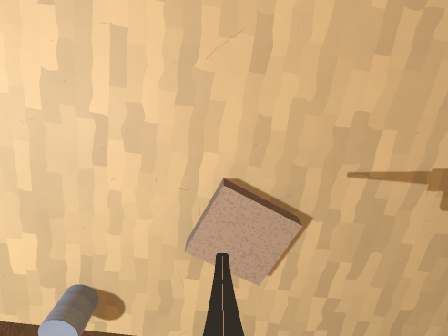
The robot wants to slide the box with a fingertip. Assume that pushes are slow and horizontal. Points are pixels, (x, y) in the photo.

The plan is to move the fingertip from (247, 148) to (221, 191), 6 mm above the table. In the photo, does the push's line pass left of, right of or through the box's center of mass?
Left of it

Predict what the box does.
It slides, and turns counterclockwise by about 10° (seen from above).
